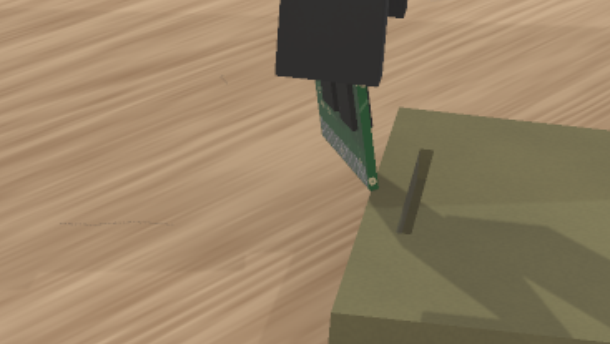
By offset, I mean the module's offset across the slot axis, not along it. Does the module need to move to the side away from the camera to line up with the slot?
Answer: No

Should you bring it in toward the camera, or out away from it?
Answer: In toward the camera

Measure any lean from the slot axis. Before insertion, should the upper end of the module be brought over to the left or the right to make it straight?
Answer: right

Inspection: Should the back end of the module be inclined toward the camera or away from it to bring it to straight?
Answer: The back end should be inclined 5° toward the camera.

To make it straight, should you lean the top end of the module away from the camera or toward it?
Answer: toward

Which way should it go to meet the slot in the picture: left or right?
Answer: Right
